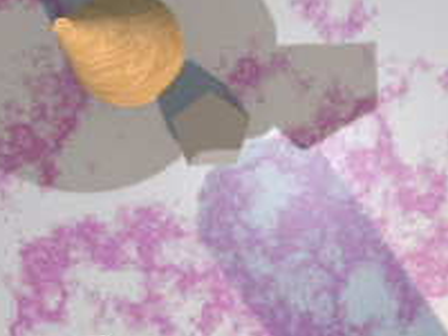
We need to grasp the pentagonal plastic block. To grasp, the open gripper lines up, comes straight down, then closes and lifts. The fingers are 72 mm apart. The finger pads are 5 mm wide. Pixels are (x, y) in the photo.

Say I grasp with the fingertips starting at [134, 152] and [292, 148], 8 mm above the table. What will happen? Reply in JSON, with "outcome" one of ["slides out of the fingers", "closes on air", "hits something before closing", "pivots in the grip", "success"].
{"outcome": "success"}
